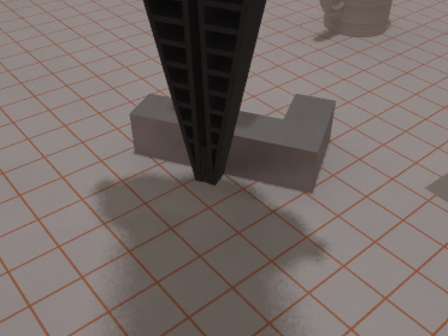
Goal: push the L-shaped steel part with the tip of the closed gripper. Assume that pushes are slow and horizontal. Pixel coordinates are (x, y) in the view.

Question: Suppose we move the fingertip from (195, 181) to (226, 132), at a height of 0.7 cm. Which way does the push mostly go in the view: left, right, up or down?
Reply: up

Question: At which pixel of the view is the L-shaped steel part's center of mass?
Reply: (245, 138)

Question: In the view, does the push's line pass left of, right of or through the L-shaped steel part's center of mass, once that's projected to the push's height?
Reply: Left of it

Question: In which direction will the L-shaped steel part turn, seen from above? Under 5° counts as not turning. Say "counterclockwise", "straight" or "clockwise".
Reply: clockwise
